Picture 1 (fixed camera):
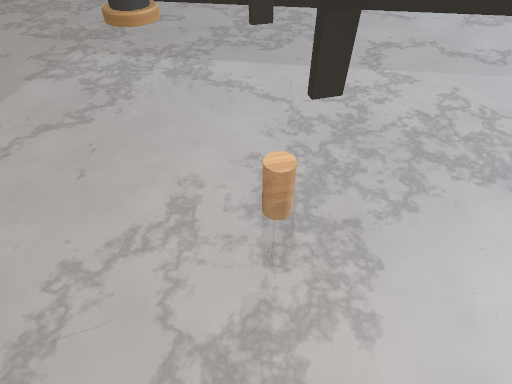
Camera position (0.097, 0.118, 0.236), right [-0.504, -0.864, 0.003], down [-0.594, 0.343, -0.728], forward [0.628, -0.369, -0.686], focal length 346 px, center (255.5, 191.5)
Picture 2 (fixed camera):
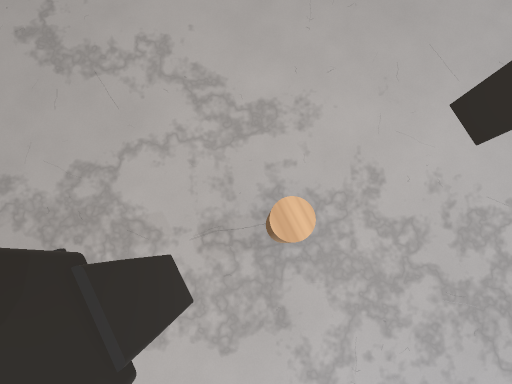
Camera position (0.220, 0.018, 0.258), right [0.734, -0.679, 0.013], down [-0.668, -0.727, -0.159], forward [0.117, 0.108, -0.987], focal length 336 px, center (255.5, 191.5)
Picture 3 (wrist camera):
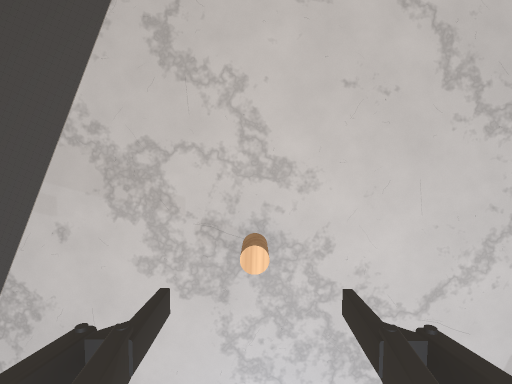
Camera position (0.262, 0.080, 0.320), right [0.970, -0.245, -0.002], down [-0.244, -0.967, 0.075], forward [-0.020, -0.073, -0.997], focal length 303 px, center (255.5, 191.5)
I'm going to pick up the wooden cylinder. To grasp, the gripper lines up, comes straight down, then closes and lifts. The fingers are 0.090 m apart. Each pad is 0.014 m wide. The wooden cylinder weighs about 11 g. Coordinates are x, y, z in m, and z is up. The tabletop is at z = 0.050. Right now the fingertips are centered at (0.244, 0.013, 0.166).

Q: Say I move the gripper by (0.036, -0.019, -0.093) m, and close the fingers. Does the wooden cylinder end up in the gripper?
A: No.

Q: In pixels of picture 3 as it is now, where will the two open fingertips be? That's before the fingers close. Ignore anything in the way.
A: (249, 263) and (357, 264)
